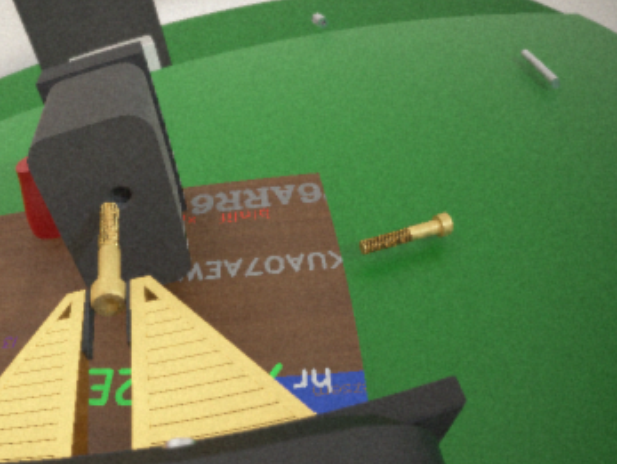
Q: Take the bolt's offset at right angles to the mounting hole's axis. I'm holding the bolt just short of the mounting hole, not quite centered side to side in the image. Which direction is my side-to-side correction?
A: Rightward.
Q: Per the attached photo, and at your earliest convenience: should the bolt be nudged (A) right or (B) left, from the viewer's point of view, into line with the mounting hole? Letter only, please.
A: A
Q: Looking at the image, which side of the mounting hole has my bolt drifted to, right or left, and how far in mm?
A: Left, 4 mm
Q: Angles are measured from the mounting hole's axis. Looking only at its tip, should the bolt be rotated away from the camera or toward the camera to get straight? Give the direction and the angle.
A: Toward the camera, 2°
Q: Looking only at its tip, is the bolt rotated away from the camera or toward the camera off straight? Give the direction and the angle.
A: Away from the camera, 2°
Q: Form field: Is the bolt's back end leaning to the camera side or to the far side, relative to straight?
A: The back end leans 2° to the camera side.
